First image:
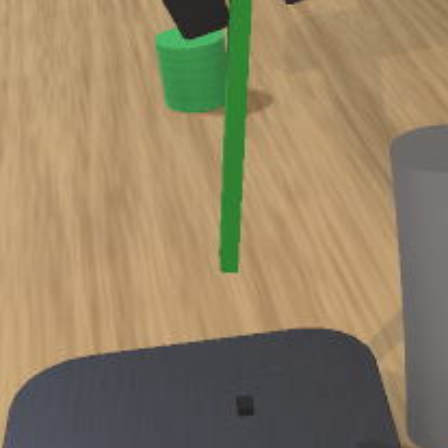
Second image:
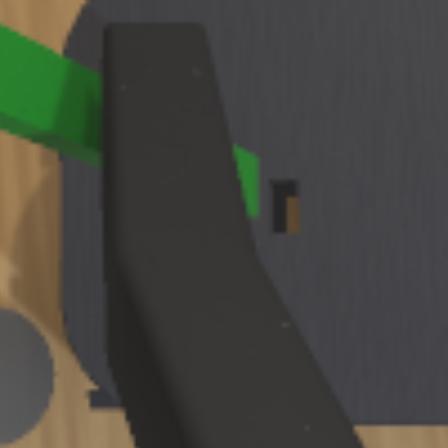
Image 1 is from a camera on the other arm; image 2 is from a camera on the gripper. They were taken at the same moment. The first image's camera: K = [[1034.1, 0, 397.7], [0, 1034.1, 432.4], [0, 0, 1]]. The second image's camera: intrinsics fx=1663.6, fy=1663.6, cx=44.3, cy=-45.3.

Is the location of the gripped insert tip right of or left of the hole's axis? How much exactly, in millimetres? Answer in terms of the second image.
left, 1.4 mm
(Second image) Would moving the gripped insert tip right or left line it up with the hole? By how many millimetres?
right, 1.4 mm
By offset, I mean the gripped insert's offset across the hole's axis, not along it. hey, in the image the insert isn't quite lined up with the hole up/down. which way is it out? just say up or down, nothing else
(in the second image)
down
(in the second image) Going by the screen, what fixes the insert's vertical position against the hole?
Bring it higher
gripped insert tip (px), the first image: (228, 263)
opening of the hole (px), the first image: (244, 405)
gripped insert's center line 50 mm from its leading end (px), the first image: (239, 24)
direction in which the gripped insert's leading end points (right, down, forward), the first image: [-0.14, 0.77, 0.62]
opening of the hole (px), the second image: (284, 206)
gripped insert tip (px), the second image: (243, 187)
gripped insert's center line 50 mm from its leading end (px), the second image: (87, 117)
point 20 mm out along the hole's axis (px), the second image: (269, 189)
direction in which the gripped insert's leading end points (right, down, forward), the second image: [0.40, 0.26, 0.88]
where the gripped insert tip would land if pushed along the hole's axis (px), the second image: (275, 218)
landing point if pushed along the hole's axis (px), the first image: (250, 400)
